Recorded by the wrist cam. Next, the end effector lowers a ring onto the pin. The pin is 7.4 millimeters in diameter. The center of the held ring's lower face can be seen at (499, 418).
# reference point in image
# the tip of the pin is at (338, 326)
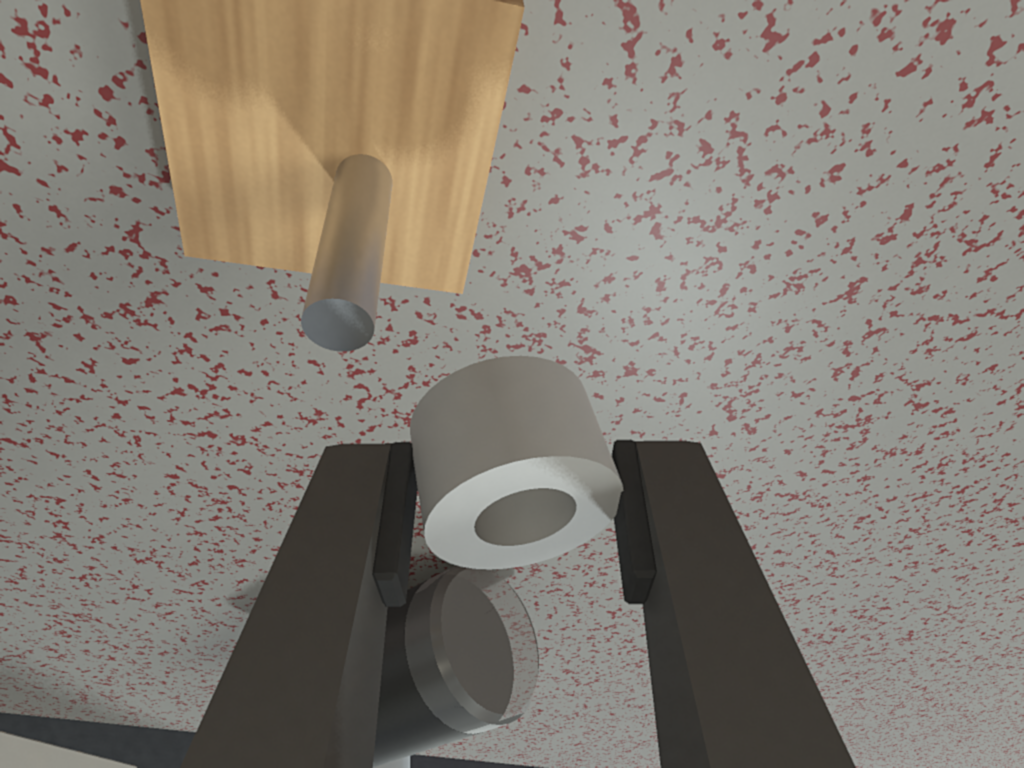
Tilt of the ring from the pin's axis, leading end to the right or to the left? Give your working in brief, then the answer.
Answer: Leading end at (499, 418)
10 mm back along its center line: (518, 491)
If it were straight, that would be at (504, 493)
The difference has a component of 14.7 px to the right
At about 9.55 px/mm, that's 14.7 / 9.55 = 1.5 mm
Its rear end leans asin(1.5 / 10) = 9° that way, so its leading end points to the left
Answer: left
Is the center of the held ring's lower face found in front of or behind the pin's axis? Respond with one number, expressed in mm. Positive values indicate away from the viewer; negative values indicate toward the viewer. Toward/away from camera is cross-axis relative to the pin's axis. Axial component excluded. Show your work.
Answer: Leading end at (499, 418), pin at (338, 326)
Gap along the axis ≈ 3.5 mm
Pushed straight on, it lands at (498, 395)
Its miss has a component of 60.3 px away from the viewer
Scale that way ≈ 6.32 px/mm
Offset = 60.3 / 6.32 = 9.5 mm
Answer: 9.5
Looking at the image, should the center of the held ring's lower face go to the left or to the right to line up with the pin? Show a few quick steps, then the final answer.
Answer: Leading end at (499, 418), pin at (338, 326)
Gap along the axis ≈ 3.5 mm
Pushed straight on, it lands at (498, 395)
Its miss has a component of 162.7 px to the right
Scale that way ≈ 9.15 px/mm
Offset = 162.7 / 9.15 = 17.8 mm
Answer: left
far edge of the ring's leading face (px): (490, 471)
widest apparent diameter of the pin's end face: 74 px
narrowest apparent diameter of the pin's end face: 52 px
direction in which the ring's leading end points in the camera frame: [-0.21, -0.72, 0.66]
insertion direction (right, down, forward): [-0.06, -0.74, 0.67]
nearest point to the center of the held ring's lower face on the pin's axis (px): (333, 350)
